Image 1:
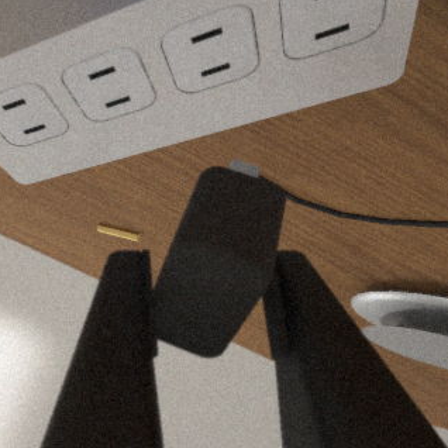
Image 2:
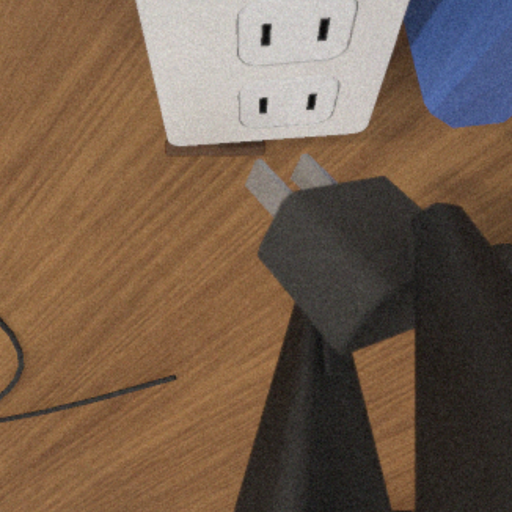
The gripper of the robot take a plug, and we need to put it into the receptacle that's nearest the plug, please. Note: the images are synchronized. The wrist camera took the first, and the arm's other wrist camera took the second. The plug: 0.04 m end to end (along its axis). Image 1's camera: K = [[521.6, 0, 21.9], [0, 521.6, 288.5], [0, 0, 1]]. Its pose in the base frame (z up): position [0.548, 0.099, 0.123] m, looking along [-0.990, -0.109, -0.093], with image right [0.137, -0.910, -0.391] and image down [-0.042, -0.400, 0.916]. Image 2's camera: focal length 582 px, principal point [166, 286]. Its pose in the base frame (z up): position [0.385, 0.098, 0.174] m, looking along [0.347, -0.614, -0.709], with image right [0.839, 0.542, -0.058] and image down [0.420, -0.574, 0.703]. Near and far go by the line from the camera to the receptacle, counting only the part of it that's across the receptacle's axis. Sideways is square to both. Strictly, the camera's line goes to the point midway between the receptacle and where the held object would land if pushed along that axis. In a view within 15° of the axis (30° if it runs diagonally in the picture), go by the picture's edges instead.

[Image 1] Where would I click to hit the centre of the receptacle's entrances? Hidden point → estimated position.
[211, 53]
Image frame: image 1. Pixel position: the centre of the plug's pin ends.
[234, 186]
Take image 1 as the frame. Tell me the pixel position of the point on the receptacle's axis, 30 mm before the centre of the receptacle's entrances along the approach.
[226, 159]
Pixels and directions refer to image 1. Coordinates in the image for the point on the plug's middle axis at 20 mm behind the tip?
[218, 239]
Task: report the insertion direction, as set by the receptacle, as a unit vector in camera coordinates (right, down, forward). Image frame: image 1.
[0.00, -0.95, 0.33]
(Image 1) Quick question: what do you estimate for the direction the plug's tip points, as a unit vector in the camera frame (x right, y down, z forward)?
[0.42, -0.67, 0.61]
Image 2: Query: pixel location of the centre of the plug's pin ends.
[275, 168]
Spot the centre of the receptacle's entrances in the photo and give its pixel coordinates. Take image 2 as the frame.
[294, 32]
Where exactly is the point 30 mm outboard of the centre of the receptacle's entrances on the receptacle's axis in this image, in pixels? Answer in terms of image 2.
[305, 148]
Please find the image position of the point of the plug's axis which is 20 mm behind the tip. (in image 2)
[336, 231]
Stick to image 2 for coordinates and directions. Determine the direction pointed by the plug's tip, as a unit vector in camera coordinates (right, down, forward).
[-0.48, -0.71, 0.52]
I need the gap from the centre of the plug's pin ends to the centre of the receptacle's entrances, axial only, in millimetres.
34.1
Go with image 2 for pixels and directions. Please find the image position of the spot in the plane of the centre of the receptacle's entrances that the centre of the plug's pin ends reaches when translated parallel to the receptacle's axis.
[266, 36]
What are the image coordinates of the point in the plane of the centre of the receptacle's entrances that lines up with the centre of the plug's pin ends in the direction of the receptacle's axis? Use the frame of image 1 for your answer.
[216, 69]
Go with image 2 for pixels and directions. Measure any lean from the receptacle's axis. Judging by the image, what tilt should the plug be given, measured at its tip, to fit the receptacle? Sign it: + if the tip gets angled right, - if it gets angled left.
32°
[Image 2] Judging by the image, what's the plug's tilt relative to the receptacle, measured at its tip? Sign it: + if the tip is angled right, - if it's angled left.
-32°
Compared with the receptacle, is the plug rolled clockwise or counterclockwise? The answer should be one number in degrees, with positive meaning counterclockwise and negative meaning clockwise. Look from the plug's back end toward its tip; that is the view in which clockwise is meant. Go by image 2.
-28
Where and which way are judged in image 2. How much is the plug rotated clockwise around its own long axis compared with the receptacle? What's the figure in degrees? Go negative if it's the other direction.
28
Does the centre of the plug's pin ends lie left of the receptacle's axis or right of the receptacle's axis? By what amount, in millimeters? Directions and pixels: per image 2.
6.3 mm left
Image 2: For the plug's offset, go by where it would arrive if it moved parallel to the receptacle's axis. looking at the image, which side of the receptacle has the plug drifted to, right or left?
left
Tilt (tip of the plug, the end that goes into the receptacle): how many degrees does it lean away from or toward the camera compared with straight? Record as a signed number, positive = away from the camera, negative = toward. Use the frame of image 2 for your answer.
9°
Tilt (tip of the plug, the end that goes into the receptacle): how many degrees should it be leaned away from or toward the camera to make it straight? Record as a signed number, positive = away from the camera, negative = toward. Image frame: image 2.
-9°
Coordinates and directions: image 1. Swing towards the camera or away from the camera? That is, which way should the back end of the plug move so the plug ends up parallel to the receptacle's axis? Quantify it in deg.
31° away
